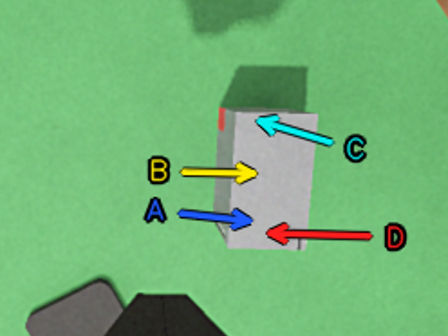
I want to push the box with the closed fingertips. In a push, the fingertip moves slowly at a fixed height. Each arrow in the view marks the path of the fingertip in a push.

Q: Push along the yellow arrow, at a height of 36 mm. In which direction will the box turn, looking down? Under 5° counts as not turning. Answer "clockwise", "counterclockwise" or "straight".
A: straight
